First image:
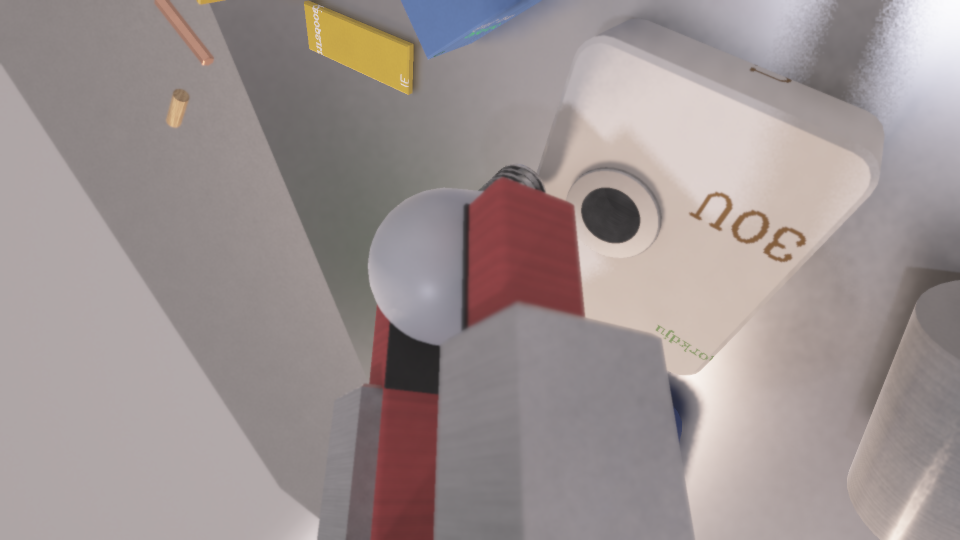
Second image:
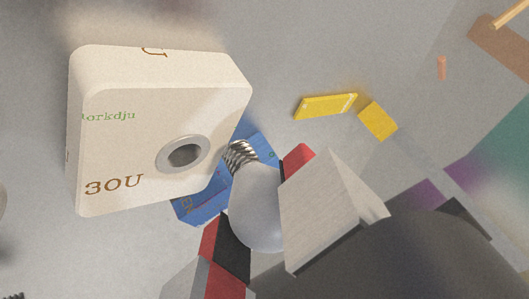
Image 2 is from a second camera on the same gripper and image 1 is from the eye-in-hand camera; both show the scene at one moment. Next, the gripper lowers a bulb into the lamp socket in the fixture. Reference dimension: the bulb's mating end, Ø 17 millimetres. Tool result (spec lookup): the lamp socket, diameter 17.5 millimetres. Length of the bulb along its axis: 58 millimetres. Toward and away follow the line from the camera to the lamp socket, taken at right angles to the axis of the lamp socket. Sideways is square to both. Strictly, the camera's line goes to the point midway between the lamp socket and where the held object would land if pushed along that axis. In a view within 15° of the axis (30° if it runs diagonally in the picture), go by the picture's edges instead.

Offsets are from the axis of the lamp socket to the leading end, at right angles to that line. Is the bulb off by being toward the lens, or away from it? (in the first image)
Away from the lens, 13 mm.

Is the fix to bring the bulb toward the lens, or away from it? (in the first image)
Toward the lens, 13 mm.

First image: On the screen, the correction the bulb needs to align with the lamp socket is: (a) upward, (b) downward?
(b) downward

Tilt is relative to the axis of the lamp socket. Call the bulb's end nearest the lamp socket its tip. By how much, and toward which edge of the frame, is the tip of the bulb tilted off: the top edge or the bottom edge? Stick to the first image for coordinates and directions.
5.7° toward the top edge

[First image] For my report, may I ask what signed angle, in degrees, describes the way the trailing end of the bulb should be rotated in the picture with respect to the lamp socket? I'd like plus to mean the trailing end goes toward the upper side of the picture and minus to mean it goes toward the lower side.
+5.7°

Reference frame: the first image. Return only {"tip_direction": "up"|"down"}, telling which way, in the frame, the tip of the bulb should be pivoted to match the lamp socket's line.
{"tip_direction": "down"}
